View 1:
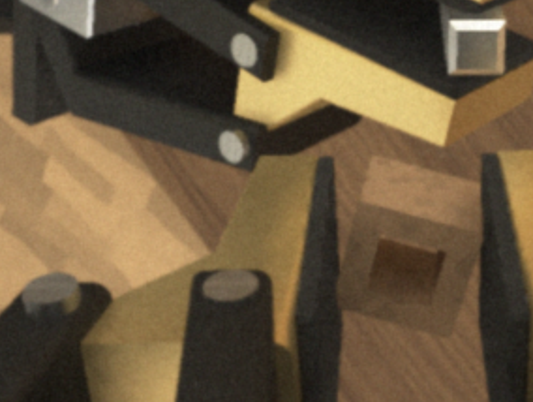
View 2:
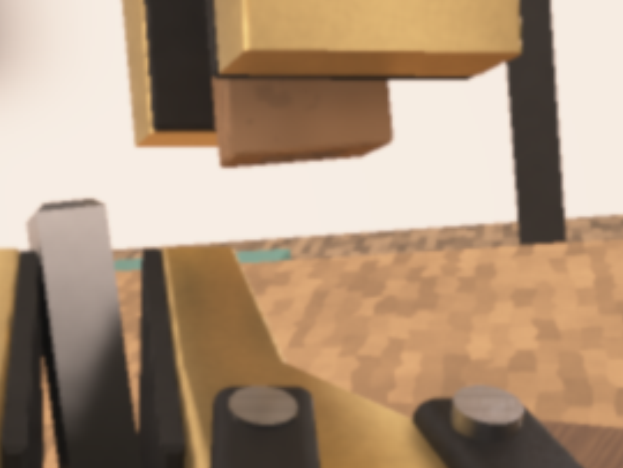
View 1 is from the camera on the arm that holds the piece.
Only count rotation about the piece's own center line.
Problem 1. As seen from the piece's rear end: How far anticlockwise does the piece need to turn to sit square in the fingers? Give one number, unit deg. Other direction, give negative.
15
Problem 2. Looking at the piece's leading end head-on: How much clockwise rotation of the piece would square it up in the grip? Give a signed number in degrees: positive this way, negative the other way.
15
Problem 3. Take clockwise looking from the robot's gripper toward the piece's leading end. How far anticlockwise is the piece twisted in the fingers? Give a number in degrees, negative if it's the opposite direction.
-15
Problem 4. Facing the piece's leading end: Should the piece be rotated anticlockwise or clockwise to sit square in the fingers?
Clockwise
